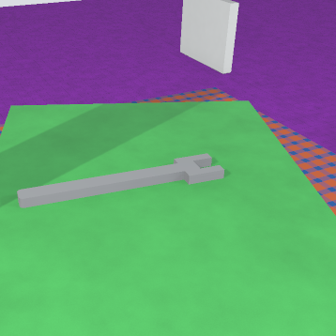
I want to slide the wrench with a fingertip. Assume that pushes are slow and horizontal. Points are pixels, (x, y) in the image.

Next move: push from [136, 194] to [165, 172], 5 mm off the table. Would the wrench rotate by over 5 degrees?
Yes.

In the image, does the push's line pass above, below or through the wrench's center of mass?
Below it

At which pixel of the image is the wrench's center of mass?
[131, 179]

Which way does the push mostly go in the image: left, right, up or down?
right
